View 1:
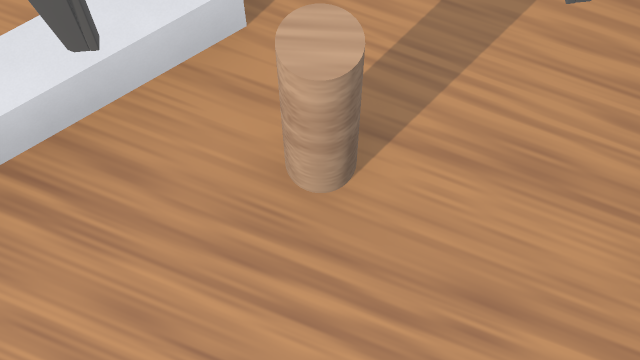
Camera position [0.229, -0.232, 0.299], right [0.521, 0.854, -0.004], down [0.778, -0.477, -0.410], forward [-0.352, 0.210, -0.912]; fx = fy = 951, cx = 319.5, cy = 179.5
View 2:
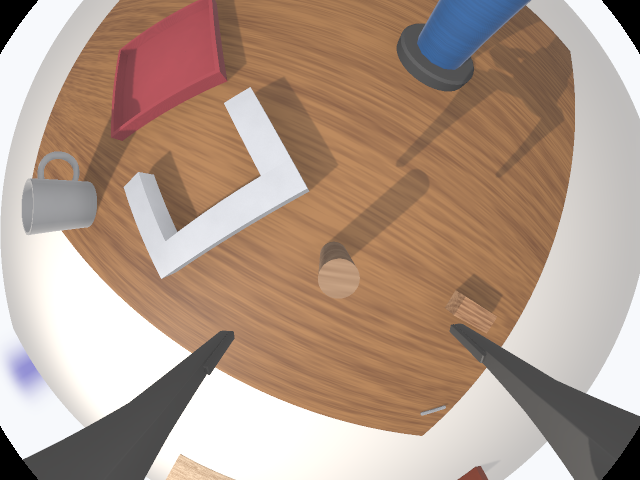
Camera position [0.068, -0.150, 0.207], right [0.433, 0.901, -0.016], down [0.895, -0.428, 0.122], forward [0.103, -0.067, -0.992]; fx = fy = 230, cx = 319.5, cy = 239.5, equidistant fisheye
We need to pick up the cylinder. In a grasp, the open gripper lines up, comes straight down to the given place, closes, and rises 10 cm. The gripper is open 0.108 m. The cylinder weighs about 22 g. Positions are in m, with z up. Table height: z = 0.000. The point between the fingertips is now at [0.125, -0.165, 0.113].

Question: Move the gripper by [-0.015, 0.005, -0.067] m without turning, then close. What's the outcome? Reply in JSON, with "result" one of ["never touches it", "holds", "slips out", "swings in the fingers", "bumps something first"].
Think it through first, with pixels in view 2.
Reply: Open fingertips: [262, 270] and [406, 268]
Their height above the table: 0.046 m
Way in: clear.
The fingers overlap it by 0.031 m from their tips.
Width at the pads: 0.024 m
Once gripped, the pads press on it about 5° from head-on.
Weight: about 22 g
Center of mass: [335, 264], 0.003 m horizontally from the middle of where it's gripped
The pads can hold that.
Answer: {"result": "holds"}

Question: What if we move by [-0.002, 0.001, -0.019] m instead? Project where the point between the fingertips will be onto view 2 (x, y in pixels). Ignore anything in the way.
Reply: [343, 317]

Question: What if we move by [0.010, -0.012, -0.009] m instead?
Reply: [330, 352]

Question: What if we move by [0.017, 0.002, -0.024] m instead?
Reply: [357, 336]

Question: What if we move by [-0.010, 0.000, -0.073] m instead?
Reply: [332, 277]
